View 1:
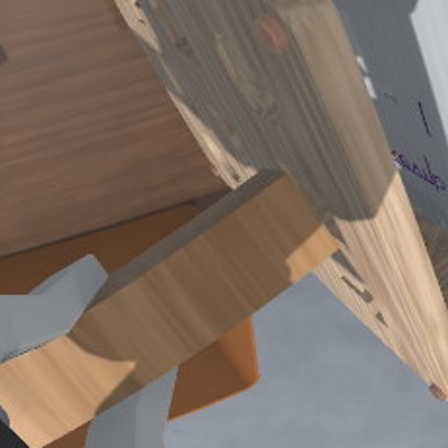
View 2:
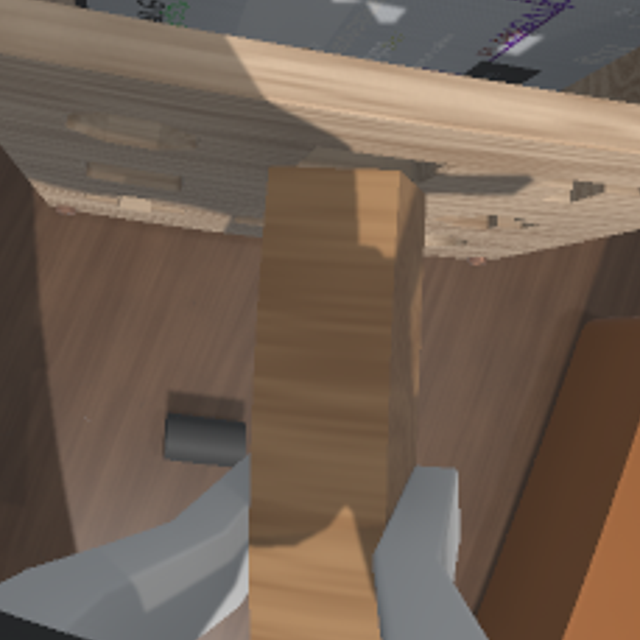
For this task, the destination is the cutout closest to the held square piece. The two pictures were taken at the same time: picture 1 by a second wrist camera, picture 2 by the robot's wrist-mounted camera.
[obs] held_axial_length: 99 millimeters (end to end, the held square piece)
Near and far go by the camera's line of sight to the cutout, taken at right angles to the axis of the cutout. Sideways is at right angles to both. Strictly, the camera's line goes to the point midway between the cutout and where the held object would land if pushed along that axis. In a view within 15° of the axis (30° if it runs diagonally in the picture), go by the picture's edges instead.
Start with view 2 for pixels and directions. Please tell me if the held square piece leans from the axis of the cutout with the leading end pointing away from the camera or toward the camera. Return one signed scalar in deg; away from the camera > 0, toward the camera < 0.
0.0

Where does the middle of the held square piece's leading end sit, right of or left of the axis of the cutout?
Left

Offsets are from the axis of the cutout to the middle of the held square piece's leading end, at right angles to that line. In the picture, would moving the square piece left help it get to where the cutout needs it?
No

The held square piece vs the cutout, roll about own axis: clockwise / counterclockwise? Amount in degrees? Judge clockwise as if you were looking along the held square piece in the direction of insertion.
Counterclockwise, 29.5°

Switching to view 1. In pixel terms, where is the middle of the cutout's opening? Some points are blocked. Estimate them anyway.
[312, 206]

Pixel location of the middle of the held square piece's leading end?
[300, 205]

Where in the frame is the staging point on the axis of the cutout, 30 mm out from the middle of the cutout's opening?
[197, 290]

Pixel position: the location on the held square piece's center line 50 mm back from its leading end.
[104, 342]

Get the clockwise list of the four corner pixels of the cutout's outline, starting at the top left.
[274, 157], [323, 199], [351, 255], [304, 212]

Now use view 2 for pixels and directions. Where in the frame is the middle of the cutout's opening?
[369, 168]

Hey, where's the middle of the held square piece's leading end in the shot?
[351, 181]

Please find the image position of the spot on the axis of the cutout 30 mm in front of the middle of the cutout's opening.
[357, 372]

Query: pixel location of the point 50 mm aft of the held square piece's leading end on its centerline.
[336, 521]

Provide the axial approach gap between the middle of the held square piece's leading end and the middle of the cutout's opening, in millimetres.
2 mm

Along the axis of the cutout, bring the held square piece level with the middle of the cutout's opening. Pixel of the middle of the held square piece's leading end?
[352, 166]

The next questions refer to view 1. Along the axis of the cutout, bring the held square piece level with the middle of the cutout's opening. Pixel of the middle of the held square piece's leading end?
[308, 199]
